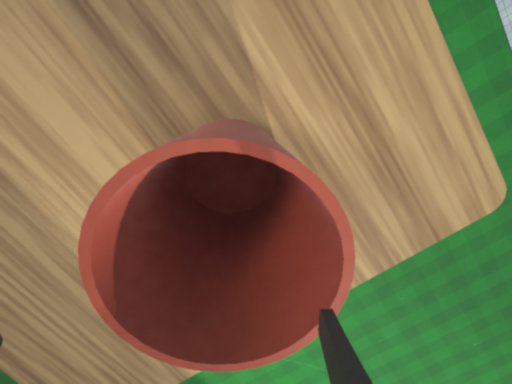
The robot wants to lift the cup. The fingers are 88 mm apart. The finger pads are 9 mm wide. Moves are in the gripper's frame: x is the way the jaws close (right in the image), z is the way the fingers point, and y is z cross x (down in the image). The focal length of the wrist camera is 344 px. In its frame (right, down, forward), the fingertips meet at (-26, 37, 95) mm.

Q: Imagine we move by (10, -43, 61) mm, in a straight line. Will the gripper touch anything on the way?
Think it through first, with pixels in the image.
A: Path of the gripper's tip: (161, 324) to (207, 125)
Height above the table: 108 mm to 47 mm
After 26 mm, a finger hits the cup at (329, 222).
Answer: Yes.

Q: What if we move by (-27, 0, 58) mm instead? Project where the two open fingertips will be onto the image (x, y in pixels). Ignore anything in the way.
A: (23, 230) and (229, 225)
